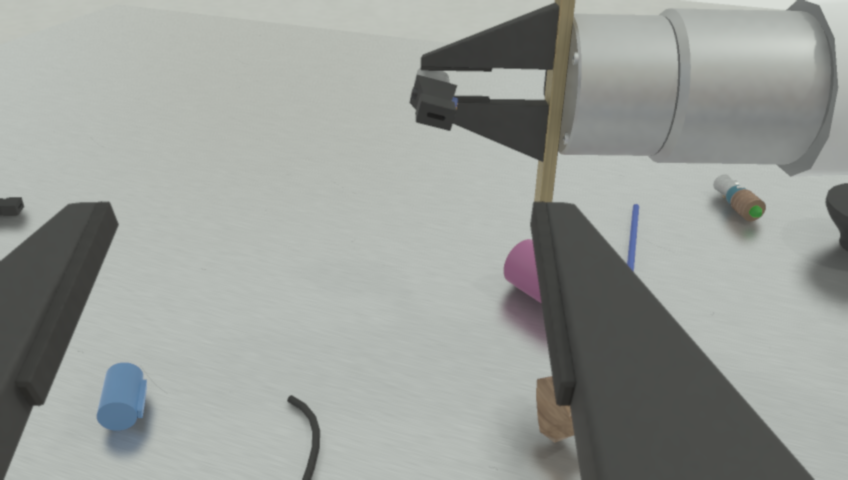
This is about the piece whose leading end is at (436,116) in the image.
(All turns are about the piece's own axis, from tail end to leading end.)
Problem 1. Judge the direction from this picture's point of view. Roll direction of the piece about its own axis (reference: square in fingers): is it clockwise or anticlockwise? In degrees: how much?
14 degrees clockwise
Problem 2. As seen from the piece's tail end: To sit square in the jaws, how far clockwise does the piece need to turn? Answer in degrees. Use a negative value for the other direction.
14
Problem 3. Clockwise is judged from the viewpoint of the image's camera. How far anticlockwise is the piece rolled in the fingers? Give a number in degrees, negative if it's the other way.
-14
